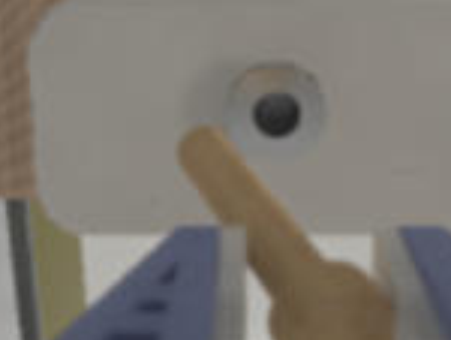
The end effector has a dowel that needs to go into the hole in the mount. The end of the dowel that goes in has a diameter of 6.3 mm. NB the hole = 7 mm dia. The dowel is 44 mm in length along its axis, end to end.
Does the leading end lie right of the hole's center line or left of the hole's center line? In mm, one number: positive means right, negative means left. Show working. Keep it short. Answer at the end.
Leading end at [200, 148], hole at [276, 114]
Gap along the axis ≈ 24.7 mm
Pushed straight in, it lands at [207, 103]
Its miss has a component of 69.2 px left
Scale that way ≈ 6.94 px/mm
Offset = 69.2 / 6.94 = 10.0 mm
Answer: -10.0
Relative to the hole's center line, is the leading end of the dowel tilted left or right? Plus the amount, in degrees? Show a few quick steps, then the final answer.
Leading end at [200, 148]
30 mm back along its center line: [288, 265]
If it were straight, that would be at [185, 232]
The difference has a component of 102.2 px right
At about 10.73 px/mm, that's 102.2 / 10.73 = 9.5 mm
Its tail end leans asin(9.5 / 30) = 18° that way, so its leading end points left
Answer: 18° left
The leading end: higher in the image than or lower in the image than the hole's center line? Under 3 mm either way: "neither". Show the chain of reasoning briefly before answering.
Leading end at [200, 148], hole at [276, 114]
Gap along the axis ≈ 24.7 mm
Pushed straight in, it lands at [207, 103]
Its miss has a component of 11.4 px up in the image
Scale that way ≈ 6.78 px/mm
Offset = 11.4 / 6.78 = 1.7 mm
Answer: neither
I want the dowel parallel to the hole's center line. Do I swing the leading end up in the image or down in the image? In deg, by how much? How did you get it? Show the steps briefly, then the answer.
Leading end at [200, 148]
30 mm back along its center line: [288, 265]
If it were straight, that would be at [185, 232]
The difference has a component of 40.3 px down in the image
At about 10.08 px/mm, that's 40.3 / 10.08 = 4.0 mm
Its tail end leans asin(4.0 / 30) = 8° that way, so its leading end points up in the image
Answer: 8° down
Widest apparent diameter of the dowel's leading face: 39 px
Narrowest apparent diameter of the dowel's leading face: 34 px
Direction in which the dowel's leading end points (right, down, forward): [-0.32, -0.39, 0.87]
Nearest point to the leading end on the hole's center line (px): [282, 161]
